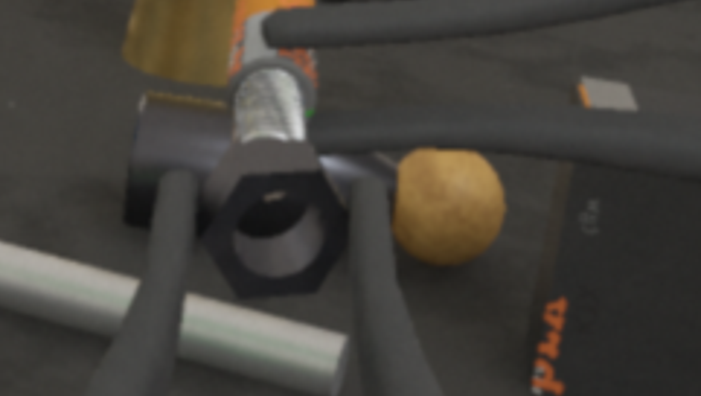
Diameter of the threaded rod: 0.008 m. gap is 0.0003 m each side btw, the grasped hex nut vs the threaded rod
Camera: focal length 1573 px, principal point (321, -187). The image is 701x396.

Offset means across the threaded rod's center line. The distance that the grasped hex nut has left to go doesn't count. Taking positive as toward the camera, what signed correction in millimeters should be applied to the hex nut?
-1.8 mm

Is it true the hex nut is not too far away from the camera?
Yes

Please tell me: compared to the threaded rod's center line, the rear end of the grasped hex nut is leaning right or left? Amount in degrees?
Right, 11.3°

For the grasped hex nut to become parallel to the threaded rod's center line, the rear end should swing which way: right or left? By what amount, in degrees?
Left, 11.3°
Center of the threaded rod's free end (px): (267, 166)
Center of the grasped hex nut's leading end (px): (266, 199)
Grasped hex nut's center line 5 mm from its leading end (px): (276, 225)
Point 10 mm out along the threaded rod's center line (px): (265, 215)
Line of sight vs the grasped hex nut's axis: 30.1°
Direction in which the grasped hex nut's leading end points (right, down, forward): [-0.21, -0.25, 0.95]
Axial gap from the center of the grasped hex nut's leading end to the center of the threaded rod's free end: 10.2 mm
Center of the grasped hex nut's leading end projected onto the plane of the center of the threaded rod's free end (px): (269, 151)
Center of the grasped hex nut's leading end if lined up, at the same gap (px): (265, 216)
